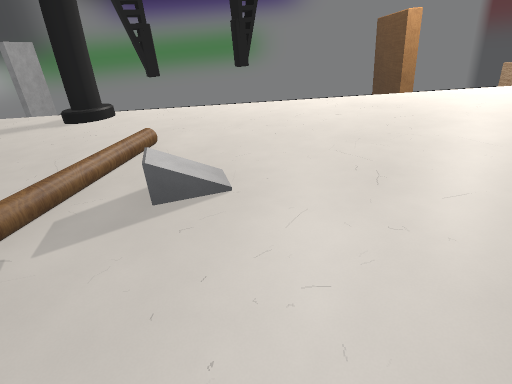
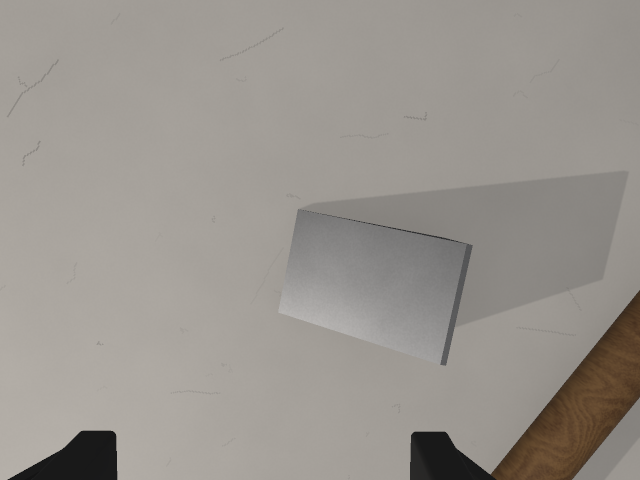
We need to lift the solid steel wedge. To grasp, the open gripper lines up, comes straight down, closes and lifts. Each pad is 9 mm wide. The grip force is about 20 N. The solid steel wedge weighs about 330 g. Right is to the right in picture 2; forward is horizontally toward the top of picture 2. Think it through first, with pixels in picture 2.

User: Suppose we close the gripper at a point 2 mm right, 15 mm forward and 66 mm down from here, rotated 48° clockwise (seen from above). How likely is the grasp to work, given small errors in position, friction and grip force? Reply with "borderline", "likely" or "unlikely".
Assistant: Open fingertips: (229, 248) and (347, 380)
Their height above the table: 16 mm
Way in: clear.
Between the pads: nothing. They close 6 mm short of it.
Answer: unlikely
